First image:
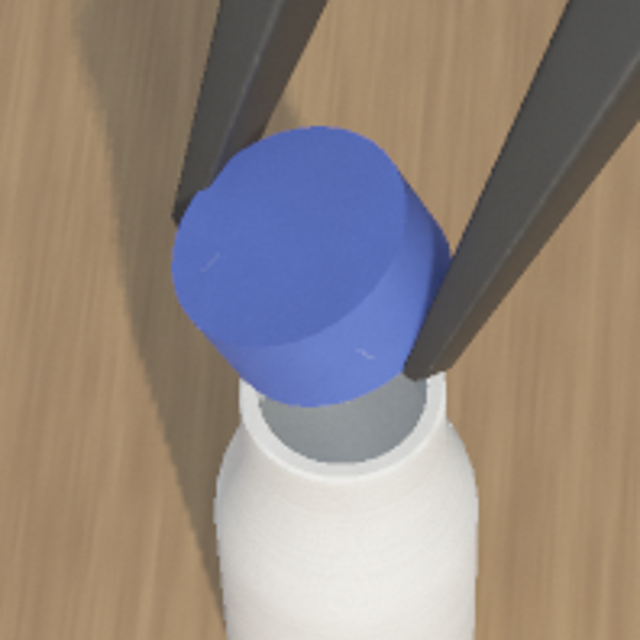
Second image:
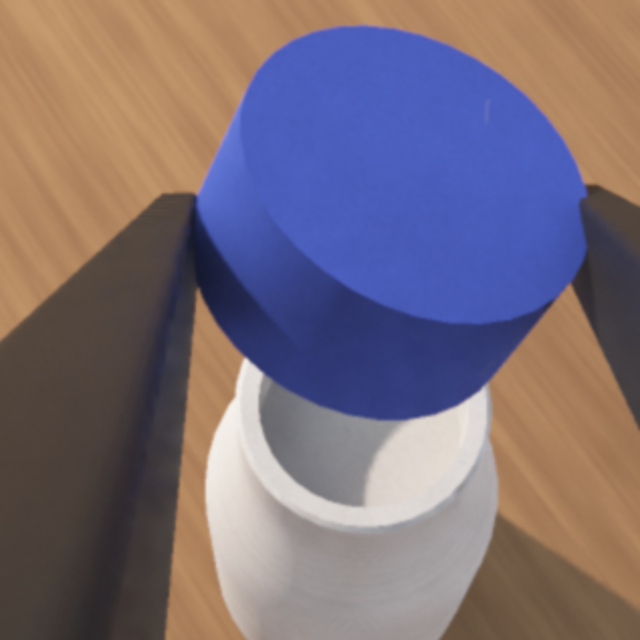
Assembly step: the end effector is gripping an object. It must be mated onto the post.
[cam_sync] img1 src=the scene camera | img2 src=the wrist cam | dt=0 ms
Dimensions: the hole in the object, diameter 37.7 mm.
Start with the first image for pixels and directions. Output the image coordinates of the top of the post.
(342, 389)

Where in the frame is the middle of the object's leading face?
(337, 297)

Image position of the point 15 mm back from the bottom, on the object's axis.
(300, 251)

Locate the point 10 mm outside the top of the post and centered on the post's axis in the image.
(341, 360)

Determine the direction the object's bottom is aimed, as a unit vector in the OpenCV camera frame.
[0.38, 0.51, 0.77]

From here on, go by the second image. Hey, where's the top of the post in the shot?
(363, 402)

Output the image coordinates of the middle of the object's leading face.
(354, 267)

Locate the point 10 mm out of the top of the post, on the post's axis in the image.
(367, 378)

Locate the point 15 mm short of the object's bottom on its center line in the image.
(401, 191)

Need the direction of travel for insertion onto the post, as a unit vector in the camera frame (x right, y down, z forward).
[-0.01, 0.49, 0.87]

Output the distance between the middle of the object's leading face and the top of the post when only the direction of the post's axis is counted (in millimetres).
38.8

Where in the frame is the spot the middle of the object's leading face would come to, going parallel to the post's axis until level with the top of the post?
(343, 377)

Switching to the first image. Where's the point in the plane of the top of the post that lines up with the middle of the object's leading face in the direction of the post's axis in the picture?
(342, 412)

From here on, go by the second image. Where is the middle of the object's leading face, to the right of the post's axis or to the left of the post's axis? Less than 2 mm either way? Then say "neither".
Left

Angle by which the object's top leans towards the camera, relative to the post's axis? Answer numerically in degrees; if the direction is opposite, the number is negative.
-15

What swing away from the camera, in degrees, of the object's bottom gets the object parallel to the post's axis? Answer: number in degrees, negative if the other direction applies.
15

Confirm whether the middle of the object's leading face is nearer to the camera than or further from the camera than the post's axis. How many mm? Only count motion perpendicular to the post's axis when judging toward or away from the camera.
3.2 mm further

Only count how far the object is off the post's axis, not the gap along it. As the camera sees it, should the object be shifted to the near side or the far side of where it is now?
the near side
